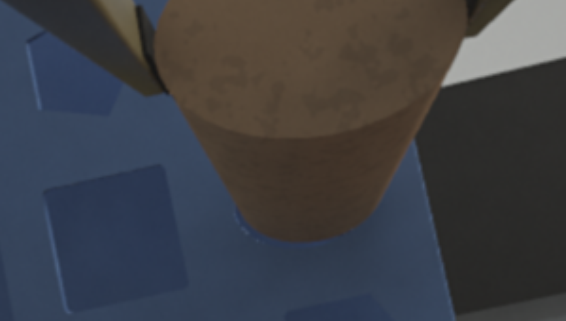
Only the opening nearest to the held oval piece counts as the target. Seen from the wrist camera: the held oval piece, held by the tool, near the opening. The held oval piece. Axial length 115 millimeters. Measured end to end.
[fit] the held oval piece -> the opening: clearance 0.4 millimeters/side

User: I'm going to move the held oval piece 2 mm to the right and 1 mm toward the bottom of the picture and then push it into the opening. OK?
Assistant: No. That move goes the wrong way. Tilt the held oval piece's rear end 5° toward the bottom of the picture, pivoting on its leading end. Shift the held oval piece 2 mm to the left and 1 mm toward the bottom of the picture. Then guide it straight in.
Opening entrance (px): [304, 197]
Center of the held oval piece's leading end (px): [310, 191]
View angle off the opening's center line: 5°
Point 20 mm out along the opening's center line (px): [301, 190]
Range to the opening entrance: 22.0 cm
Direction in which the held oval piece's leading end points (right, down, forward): [0.00, 0.14, 0.99]
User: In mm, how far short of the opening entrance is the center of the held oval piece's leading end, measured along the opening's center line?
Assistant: Can't tell exactly from nearly end-on: roughly 2 to 25 mm. A look from the side would settle it.
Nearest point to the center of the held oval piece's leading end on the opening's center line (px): [303, 194]
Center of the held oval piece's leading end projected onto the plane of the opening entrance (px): [311, 194]
